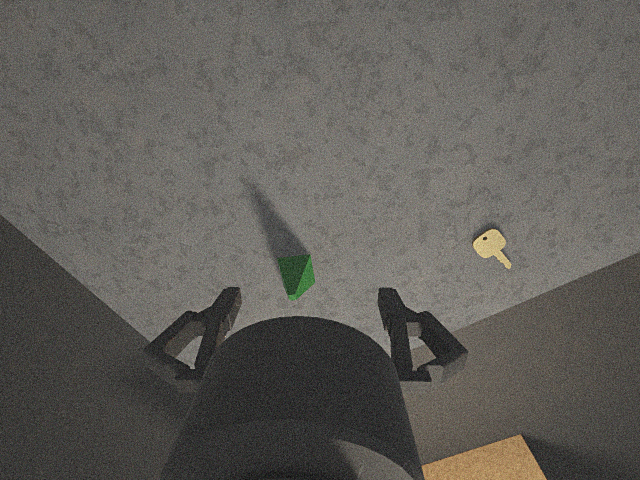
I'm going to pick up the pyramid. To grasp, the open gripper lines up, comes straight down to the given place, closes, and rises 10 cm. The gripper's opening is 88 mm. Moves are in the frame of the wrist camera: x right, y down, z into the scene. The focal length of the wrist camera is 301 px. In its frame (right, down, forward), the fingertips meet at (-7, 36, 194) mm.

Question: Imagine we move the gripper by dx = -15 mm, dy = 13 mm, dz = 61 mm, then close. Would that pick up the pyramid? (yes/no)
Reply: yes
